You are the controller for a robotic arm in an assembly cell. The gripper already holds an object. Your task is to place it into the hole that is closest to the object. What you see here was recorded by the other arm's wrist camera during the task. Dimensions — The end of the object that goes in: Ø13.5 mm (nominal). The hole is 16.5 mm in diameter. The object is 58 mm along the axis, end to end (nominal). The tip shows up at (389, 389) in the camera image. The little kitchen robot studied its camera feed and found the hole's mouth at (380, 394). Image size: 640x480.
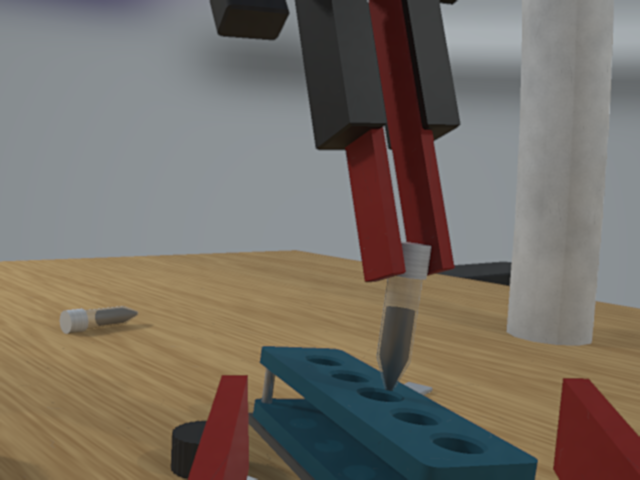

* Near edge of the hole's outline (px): (379, 400)
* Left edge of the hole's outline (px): (359, 391)
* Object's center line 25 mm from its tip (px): (398, 327)
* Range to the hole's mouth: 27.6 cm
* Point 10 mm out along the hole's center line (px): (383, 369)
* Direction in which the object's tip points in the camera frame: [-0.13, 0.99, 0.07]
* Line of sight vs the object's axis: 76°
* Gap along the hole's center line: 2.1 mm
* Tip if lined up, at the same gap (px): (381, 389)
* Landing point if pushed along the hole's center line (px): (388, 394)
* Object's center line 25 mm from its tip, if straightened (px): (398, 327)
